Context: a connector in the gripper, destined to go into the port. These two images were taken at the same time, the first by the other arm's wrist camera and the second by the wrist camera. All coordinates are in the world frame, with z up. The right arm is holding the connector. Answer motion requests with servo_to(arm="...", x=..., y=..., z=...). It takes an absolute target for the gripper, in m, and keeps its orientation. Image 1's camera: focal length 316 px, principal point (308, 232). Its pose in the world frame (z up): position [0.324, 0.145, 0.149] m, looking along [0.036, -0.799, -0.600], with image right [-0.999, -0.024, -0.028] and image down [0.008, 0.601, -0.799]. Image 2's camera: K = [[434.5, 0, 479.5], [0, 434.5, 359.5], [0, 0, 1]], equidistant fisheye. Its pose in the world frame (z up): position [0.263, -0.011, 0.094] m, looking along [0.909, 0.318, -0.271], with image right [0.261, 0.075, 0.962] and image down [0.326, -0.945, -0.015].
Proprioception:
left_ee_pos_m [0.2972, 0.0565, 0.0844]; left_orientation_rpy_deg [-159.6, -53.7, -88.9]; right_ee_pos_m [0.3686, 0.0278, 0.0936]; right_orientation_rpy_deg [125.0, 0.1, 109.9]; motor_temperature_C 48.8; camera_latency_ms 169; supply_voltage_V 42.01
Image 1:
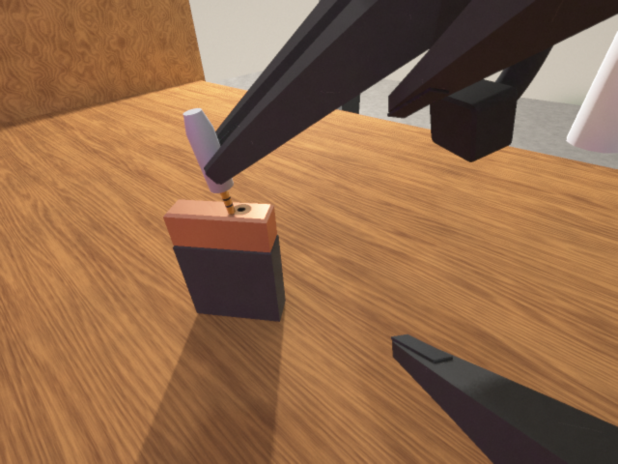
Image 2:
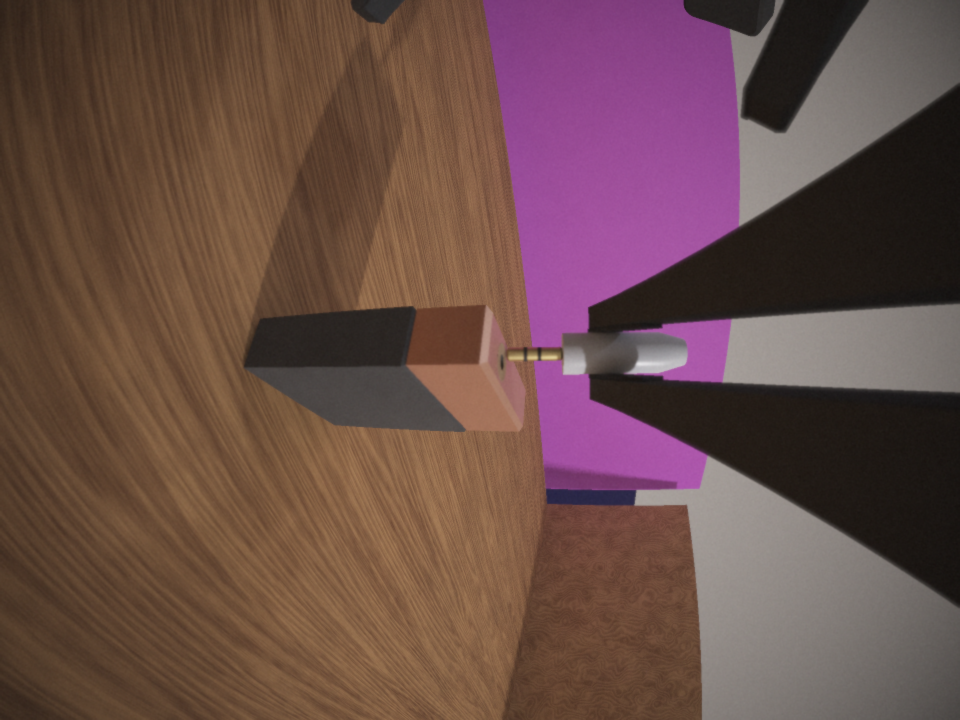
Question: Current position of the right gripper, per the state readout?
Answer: [0.3686, 0.0278, 0.0936]

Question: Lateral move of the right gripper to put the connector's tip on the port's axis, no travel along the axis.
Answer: servo_to(arm="right", x=0.3651, y=0.0246, z=0.0936)
